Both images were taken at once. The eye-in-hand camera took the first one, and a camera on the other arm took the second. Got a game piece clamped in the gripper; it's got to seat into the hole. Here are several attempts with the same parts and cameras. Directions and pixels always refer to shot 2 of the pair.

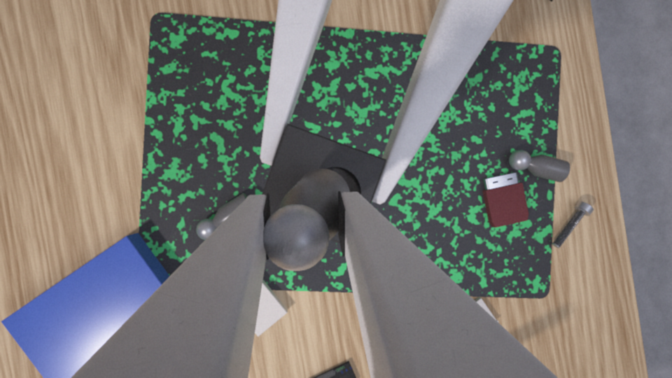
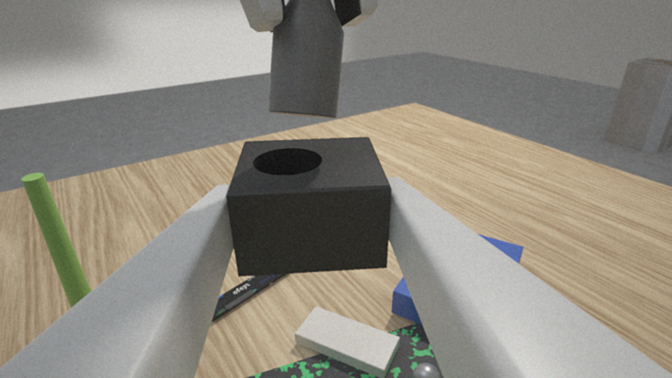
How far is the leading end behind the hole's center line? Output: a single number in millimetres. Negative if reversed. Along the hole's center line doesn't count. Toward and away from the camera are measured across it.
+2.5
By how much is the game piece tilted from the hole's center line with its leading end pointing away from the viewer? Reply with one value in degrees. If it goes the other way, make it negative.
-18
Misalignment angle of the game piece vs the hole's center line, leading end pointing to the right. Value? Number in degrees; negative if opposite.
-8
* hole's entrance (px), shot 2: x=287, y=160
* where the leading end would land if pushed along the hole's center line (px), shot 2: x=304, y=156
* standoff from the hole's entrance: 13.9 mm

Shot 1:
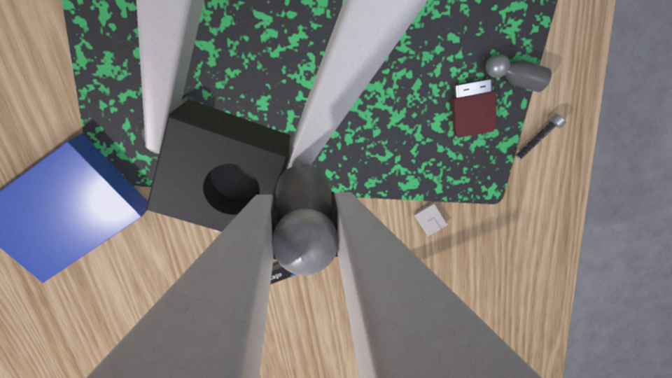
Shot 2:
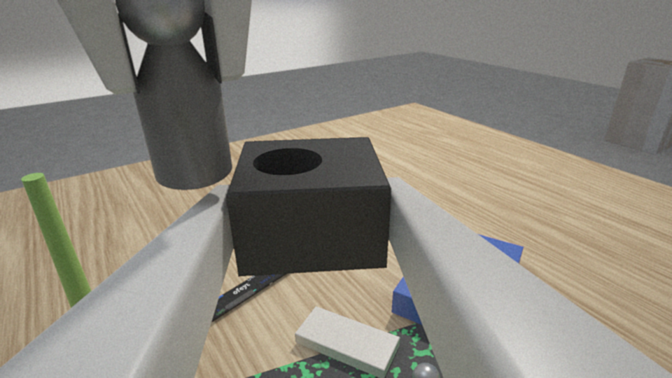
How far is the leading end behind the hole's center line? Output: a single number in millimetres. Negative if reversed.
-6.1
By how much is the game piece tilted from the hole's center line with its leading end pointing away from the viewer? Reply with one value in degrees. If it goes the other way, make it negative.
+4
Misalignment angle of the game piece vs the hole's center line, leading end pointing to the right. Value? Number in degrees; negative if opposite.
0
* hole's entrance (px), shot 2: x=287, y=160
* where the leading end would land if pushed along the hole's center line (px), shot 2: x=196, y=178
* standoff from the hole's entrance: 2.2 mm

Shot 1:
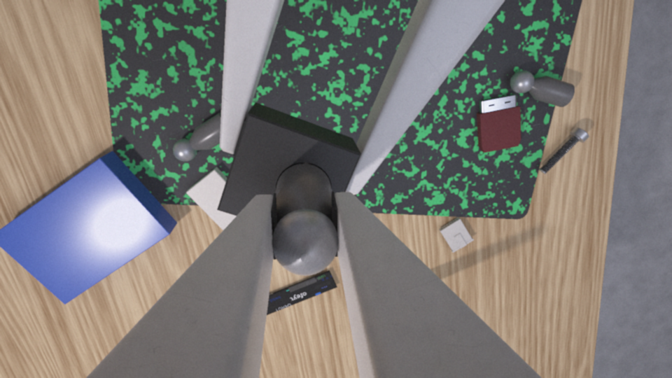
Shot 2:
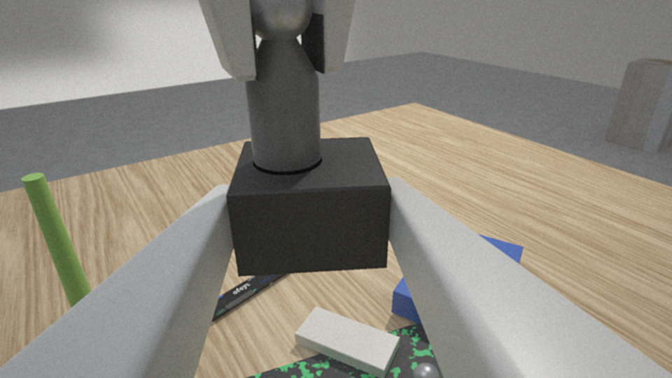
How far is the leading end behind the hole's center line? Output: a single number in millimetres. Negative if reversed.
0.0
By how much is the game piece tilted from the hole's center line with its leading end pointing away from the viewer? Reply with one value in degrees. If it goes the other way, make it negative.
0
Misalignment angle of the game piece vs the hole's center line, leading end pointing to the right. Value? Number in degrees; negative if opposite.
0
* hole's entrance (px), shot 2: x=287, y=160
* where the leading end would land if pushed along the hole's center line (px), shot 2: x=287, y=160
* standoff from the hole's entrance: 0.8 mm

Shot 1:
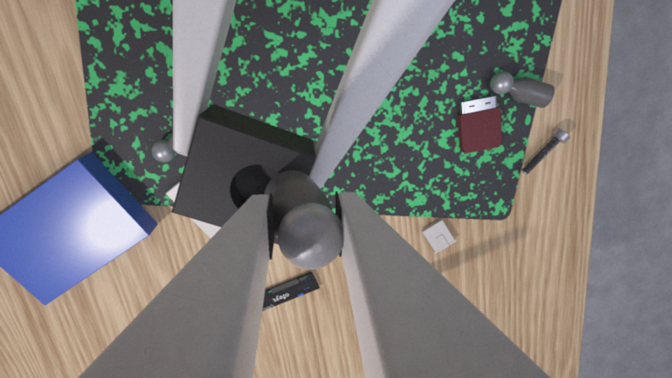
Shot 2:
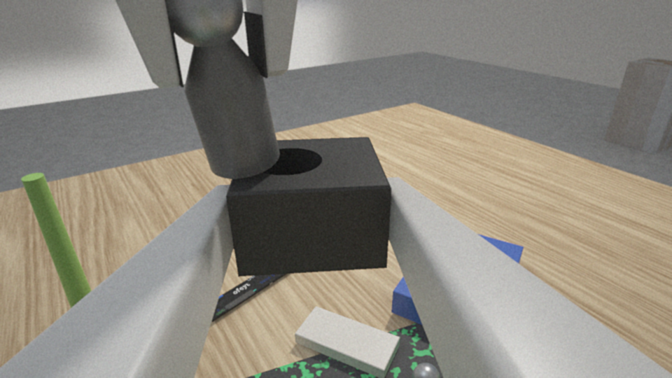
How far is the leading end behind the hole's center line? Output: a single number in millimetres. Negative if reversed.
-1.5
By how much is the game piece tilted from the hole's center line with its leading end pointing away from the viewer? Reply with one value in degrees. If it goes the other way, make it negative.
+8
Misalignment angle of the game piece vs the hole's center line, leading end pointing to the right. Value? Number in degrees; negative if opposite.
+7
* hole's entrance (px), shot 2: x=287, y=160
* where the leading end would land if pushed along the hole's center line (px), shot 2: x=246, y=166
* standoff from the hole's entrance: 2.0 mm

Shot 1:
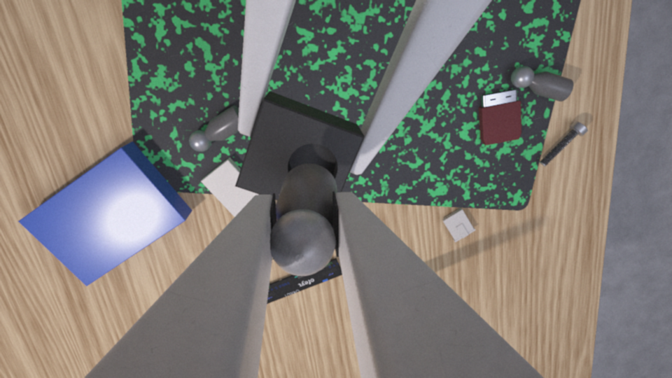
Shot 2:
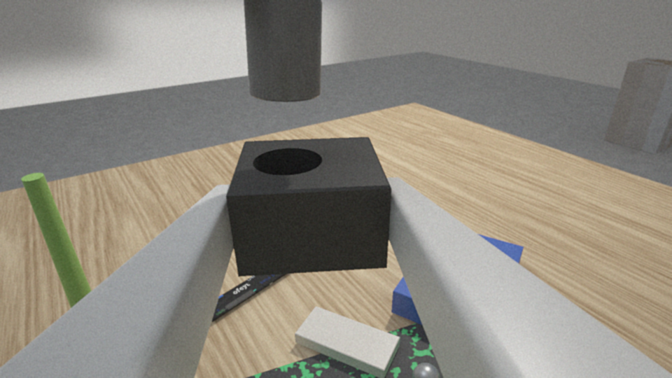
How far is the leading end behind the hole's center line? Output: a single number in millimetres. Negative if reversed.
+2.7
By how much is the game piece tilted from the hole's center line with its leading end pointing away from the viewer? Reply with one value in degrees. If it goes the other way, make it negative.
-1
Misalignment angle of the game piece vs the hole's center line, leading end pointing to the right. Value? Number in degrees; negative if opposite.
-3
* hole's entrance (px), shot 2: x=287, y=160
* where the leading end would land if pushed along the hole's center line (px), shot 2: x=289, y=157
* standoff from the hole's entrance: 20.8 mm

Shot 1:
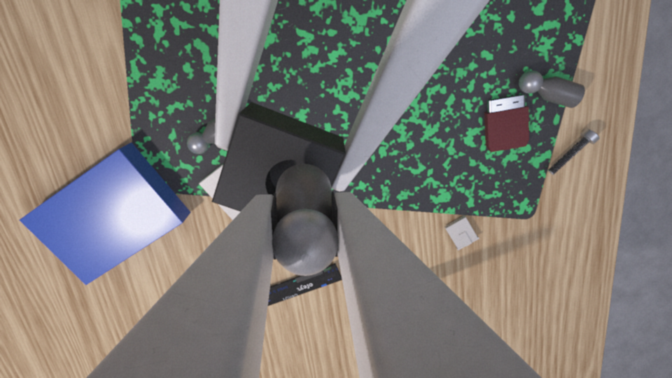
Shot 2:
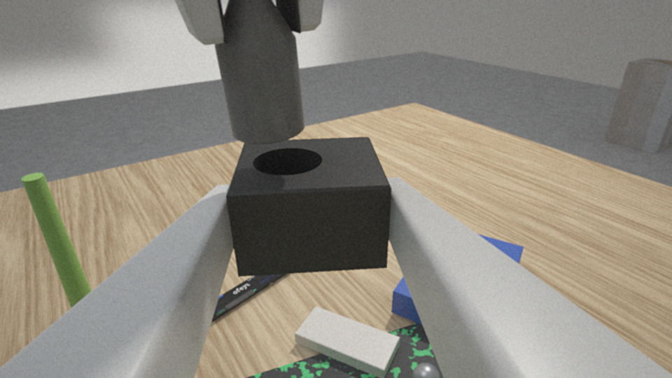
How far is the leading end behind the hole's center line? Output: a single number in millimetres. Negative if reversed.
-3.8
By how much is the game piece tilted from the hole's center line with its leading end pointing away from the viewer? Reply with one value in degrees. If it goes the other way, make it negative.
+2
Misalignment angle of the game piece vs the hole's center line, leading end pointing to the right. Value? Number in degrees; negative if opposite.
+3
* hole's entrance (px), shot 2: x=287, y=160
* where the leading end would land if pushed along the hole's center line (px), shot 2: x=272, y=166
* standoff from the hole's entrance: 11.8 mm
